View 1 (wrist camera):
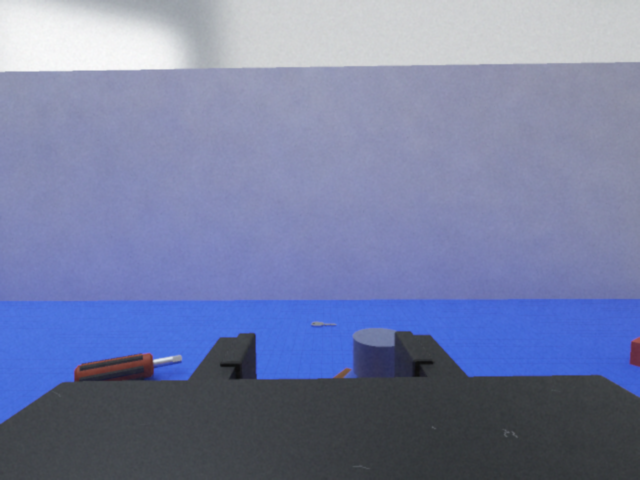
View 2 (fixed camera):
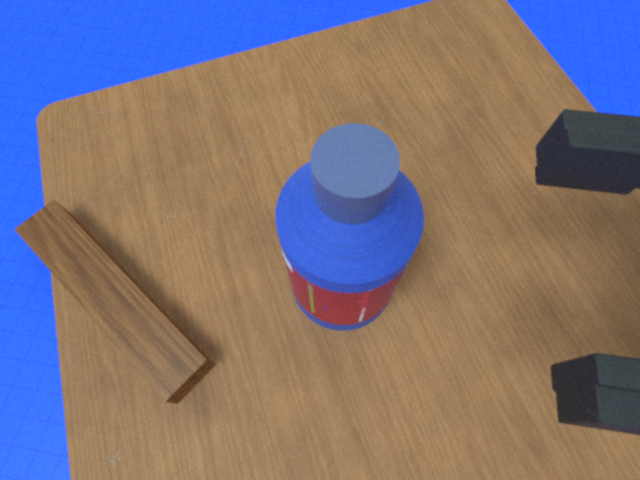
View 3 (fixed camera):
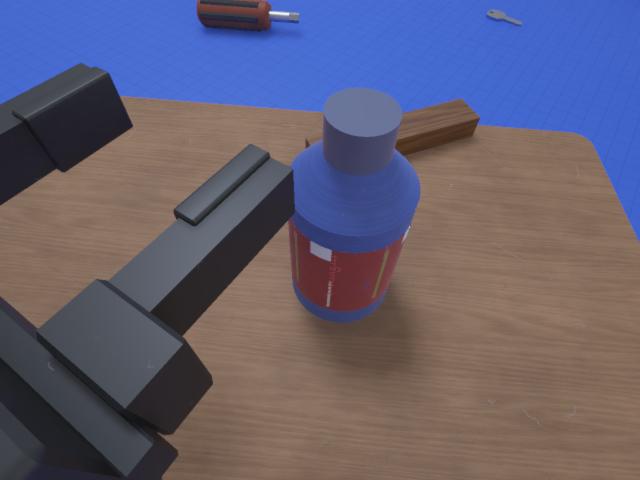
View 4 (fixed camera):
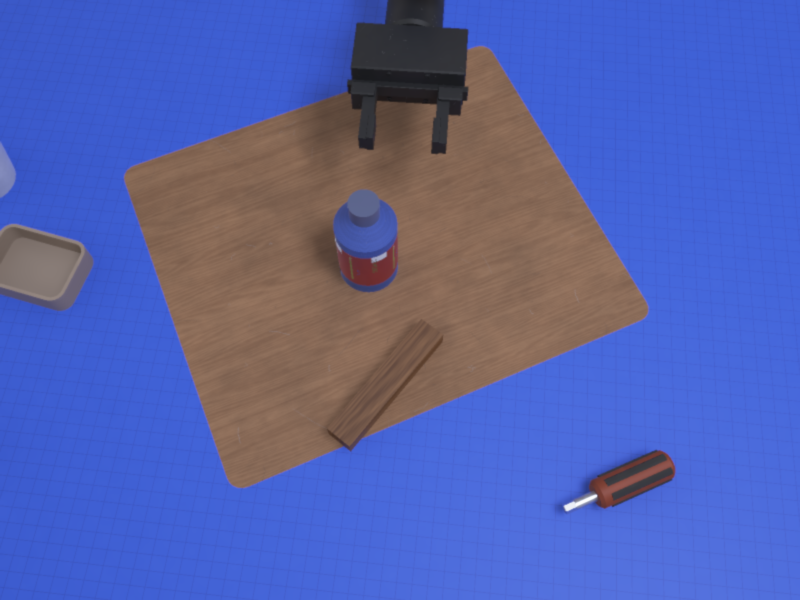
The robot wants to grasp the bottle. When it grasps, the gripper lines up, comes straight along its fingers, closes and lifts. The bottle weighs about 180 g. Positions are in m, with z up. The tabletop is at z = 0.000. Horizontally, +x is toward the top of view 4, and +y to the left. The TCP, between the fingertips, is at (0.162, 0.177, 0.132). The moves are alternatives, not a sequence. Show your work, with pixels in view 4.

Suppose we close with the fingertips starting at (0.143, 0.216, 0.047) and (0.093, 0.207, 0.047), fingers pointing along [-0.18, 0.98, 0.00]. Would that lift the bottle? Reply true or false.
Open fingertips: (361, 214) and (370, 260)
Their height above the table: 0.047 m
Way in: a finger hits the bottle at (393, 252).
Answer: false

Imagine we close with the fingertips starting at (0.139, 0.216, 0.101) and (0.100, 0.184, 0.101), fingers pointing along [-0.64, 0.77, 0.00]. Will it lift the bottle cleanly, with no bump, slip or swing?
Open fingertips: (358, 187) and (394, 224)
Their height above the table: 0.101 m
Way in: clear.
The fingers overlap it by 0.007 m from their tips.
They meet a corner or a slope.
That's too steep for friction to hold.
Answer: No.
